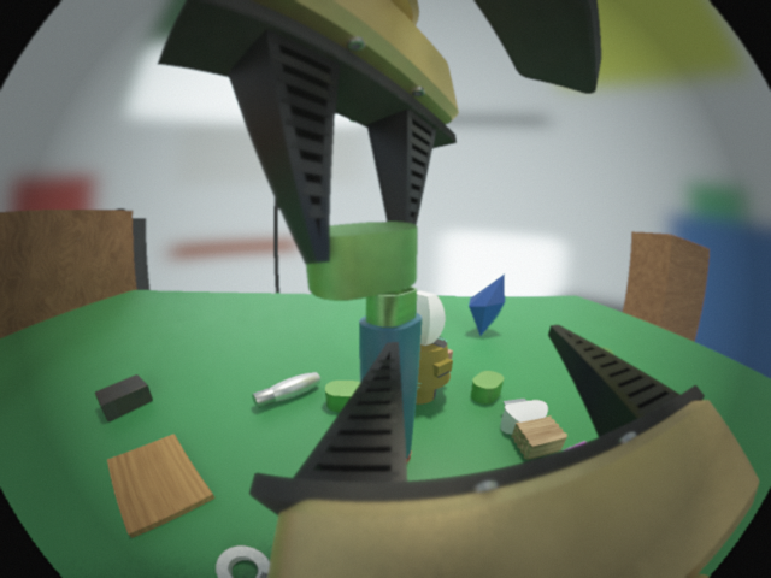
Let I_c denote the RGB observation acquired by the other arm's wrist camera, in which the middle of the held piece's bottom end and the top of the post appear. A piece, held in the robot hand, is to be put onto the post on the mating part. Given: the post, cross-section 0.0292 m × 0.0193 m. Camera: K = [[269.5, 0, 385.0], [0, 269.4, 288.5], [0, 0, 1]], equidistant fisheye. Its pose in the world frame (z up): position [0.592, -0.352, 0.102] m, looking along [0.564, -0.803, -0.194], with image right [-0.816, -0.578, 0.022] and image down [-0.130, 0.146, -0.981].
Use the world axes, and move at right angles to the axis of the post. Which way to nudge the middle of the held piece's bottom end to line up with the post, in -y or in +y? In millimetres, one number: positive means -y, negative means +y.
43.4
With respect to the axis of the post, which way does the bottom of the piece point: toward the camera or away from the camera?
Away
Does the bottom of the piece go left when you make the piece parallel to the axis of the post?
Yes
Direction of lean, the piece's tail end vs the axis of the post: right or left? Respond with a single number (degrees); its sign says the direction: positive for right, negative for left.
-2.1
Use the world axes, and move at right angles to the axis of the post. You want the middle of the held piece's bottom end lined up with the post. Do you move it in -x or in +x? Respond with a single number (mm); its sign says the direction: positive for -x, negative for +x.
-17.6
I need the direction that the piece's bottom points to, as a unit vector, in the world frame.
[0.07, -0.16, -0.99]
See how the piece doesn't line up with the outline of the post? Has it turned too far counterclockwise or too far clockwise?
clockwise
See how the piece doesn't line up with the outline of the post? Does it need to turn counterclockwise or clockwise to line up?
counterclockwise
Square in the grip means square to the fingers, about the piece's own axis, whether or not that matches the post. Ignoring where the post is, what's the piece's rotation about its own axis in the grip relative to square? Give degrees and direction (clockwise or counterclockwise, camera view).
25.9° clockwise
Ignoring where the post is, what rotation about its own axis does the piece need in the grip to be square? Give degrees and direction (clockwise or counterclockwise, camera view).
25.9° counterclockwise
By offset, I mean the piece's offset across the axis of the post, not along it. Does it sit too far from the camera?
No.
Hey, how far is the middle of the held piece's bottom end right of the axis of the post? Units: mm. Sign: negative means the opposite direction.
-11.3
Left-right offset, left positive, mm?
11.3 mm
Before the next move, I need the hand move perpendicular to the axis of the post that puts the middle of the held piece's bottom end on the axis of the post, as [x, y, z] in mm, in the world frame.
[17.6, -43.4, 0.0]
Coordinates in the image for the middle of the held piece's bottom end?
[363, 282]
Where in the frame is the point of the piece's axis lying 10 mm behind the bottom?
[361, 251]
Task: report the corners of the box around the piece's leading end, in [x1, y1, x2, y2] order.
[308, 268, 416, 301]
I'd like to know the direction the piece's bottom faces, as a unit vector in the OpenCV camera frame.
[0.01, 0.93, 0.36]
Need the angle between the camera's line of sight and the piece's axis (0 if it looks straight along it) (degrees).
70.7 degrees
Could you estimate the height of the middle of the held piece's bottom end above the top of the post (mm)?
11.4 mm
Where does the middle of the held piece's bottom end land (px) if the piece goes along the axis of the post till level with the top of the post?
[363, 316]
